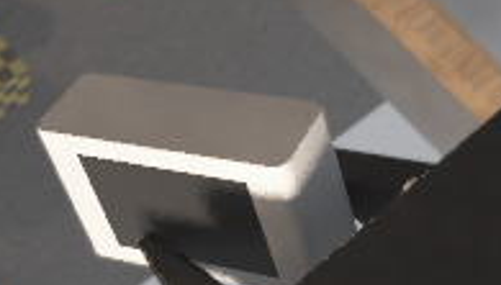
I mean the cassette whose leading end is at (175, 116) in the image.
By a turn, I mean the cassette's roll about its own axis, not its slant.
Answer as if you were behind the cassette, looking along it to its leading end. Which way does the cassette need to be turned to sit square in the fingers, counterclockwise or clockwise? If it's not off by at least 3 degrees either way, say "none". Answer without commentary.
counterclockwise
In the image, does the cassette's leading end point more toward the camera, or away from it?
toward
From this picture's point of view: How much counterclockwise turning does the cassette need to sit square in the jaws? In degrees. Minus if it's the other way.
-22.5
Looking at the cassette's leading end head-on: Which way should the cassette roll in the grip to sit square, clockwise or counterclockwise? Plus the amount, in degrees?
22.5 degrees clockwise
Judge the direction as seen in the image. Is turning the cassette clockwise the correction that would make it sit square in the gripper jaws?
yes
